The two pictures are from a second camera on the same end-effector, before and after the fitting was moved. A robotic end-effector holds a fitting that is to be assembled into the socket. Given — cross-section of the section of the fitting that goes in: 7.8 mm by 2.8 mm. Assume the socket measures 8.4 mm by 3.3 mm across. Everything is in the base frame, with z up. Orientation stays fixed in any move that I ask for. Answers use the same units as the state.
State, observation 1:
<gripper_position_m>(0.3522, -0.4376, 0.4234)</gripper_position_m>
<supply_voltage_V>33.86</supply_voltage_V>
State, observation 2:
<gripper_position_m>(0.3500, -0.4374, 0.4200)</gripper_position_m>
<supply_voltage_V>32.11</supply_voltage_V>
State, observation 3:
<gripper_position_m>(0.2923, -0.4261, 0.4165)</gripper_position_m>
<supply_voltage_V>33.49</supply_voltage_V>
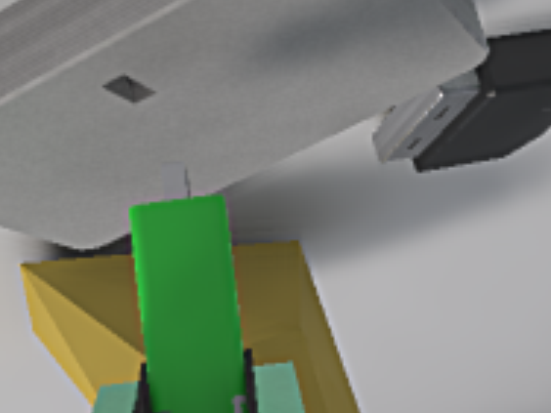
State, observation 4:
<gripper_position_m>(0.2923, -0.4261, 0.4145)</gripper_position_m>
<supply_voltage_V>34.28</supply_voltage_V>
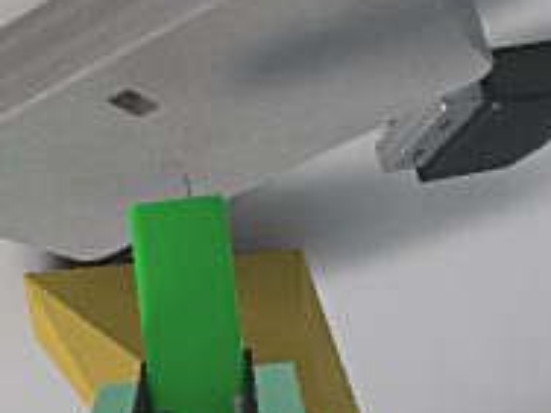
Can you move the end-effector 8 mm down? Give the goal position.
(0.2923, -0.4261, 0.4065)
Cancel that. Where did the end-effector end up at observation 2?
(0.3500, -0.4374, 0.4200)
